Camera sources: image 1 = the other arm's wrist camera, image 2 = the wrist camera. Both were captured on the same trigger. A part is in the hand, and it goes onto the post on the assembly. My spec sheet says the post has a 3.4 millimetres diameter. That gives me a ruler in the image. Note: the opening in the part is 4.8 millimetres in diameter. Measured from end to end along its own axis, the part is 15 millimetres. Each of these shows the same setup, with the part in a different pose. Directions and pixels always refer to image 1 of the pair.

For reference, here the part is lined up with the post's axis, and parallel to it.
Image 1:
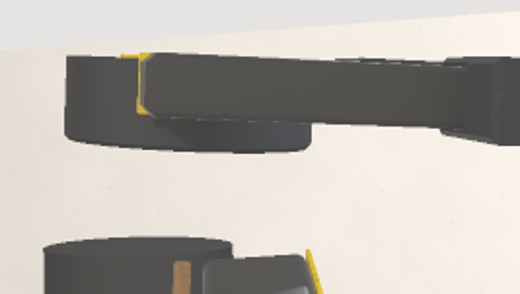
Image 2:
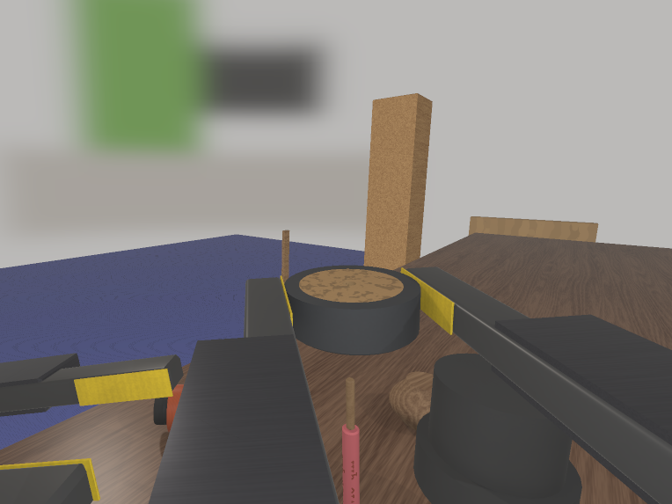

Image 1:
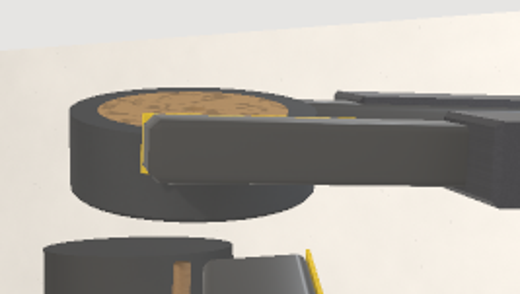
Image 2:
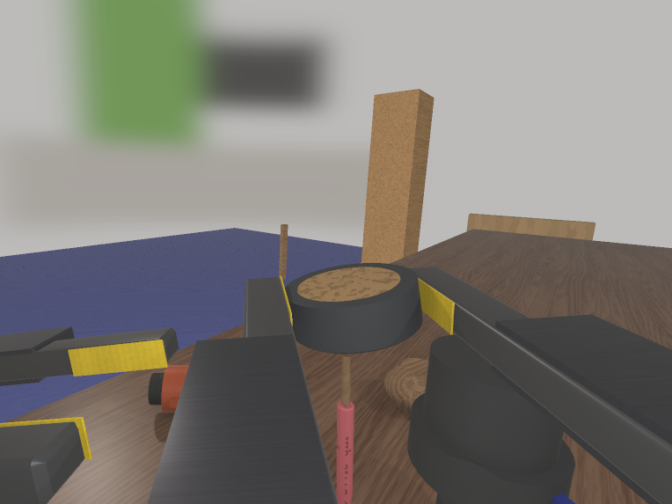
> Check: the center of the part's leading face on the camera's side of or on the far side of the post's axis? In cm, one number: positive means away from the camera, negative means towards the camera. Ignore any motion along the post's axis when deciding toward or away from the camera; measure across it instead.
0.21
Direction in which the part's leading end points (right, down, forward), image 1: [-0.01, 0.97, 0.24]

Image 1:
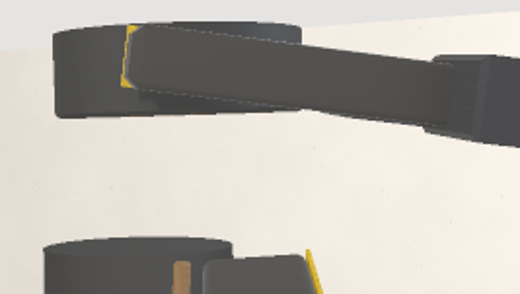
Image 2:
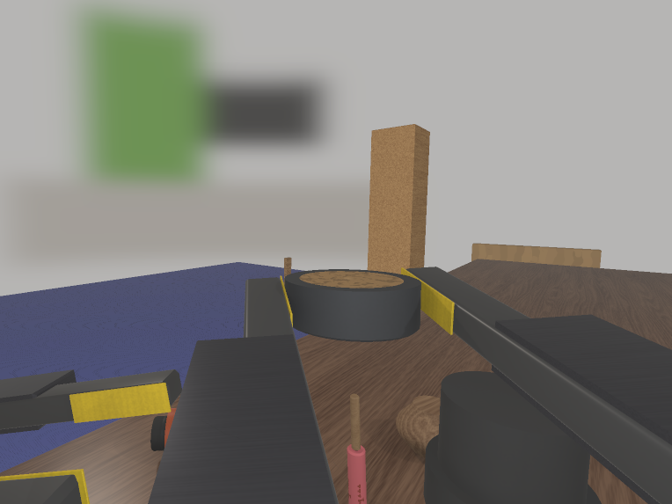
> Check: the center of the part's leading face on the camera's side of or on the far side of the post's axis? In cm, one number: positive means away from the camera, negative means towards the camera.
-0.08
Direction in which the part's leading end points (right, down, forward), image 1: [0.03, 1.00, 0.03]
